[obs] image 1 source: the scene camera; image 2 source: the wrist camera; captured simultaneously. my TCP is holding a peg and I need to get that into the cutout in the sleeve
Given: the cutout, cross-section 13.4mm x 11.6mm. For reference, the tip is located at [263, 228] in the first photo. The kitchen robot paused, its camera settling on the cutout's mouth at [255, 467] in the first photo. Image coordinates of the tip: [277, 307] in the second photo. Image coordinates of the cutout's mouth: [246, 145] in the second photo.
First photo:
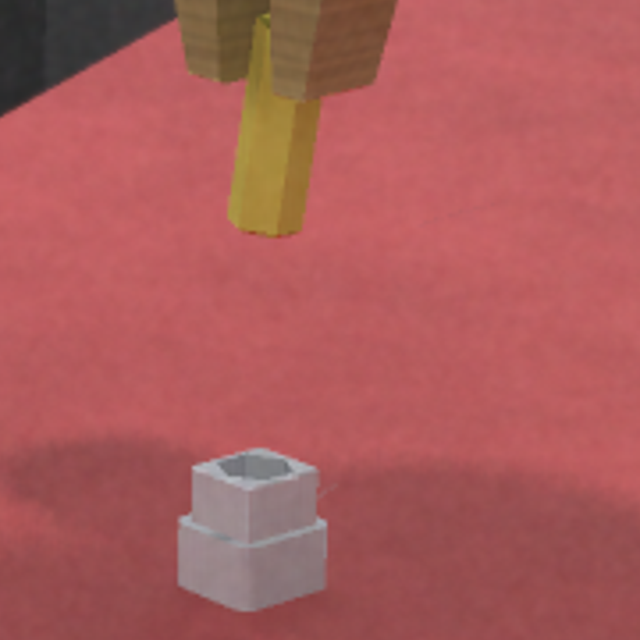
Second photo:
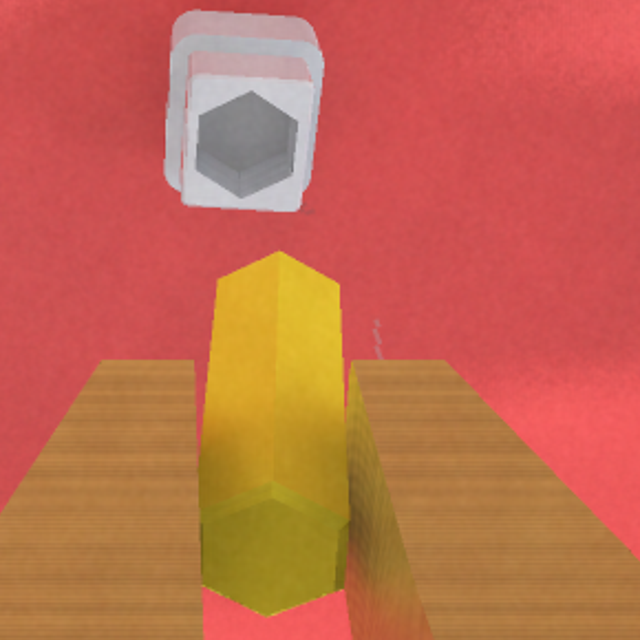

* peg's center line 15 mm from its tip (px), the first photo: [276, 140]
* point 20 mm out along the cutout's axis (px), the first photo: [259, 353]
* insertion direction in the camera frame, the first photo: [0.01, 0.94, 0.34]
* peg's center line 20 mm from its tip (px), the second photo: [273, 434]
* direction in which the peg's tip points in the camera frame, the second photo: [0.08, -0.54, 0.84]
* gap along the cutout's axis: 41.0 mm
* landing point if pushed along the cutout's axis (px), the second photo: [254, 153]
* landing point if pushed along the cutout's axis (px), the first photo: [254, 464]
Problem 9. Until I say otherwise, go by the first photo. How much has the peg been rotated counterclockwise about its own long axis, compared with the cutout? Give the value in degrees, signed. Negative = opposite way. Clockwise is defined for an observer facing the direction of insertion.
4
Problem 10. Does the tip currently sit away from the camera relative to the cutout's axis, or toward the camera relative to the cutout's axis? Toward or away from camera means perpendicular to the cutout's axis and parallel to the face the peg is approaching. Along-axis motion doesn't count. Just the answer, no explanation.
away
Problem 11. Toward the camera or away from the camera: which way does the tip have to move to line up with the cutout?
toward
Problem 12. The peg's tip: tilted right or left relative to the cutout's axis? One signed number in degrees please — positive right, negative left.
-6
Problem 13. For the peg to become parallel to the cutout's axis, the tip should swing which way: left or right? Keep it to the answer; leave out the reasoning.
right
